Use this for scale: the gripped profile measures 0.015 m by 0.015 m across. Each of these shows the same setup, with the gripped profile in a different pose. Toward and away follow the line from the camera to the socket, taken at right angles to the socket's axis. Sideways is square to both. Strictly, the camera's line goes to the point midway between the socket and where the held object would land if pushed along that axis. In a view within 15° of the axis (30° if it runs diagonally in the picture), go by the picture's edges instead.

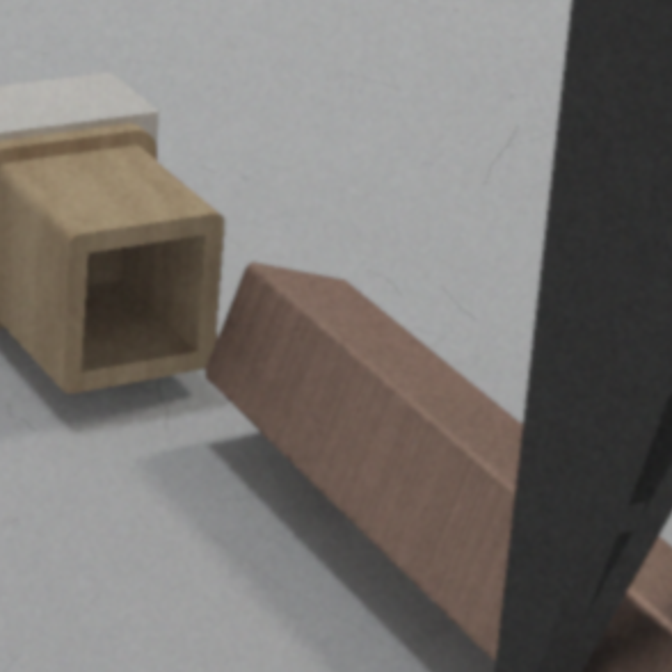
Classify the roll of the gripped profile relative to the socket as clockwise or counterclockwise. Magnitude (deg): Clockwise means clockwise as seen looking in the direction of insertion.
19° clockwise
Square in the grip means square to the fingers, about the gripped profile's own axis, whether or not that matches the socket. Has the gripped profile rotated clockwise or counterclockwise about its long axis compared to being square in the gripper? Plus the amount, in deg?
19° clockwise
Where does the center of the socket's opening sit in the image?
[143, 303]
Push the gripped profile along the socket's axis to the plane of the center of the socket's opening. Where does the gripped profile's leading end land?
[236, 293]
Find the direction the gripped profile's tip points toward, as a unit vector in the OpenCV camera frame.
[-0.39, -0.30, 0.87]

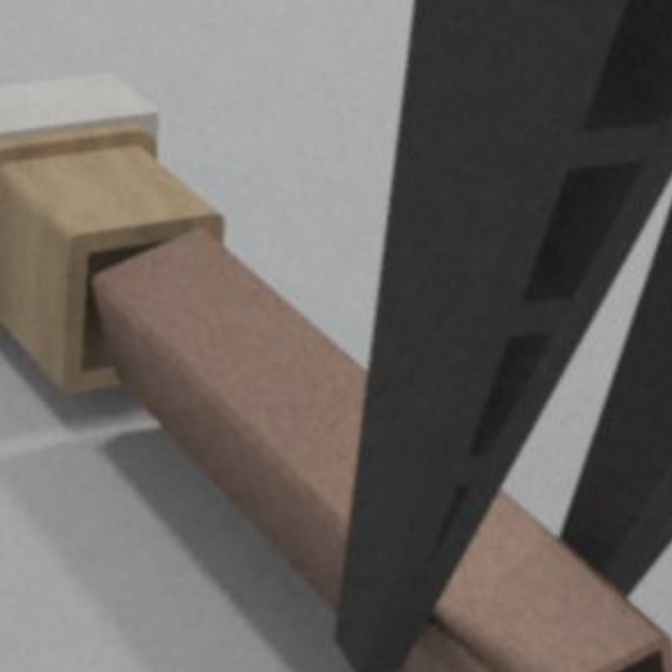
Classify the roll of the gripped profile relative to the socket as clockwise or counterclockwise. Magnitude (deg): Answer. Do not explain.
17° counterclockwise
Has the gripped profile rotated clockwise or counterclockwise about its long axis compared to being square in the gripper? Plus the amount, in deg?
20° counterclockwise
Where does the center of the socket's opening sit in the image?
[143, 303]
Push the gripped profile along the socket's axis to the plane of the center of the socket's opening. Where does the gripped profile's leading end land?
[145, 289]
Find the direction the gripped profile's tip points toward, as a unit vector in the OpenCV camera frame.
[-0.37, -0.29, 0.88]

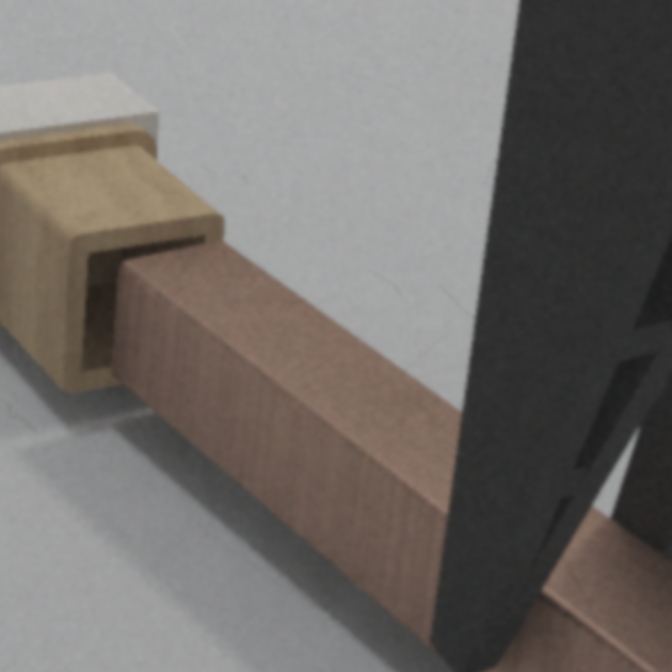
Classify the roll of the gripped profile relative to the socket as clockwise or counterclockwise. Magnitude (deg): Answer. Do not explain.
0°
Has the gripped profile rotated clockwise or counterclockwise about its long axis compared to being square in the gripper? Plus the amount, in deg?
0°
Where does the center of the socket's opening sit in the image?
[143, 303]
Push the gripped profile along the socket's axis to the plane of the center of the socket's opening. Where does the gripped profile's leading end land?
[160, 300]
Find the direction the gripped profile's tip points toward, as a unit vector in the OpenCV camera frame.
[-0.48, -0.30, 0.82]
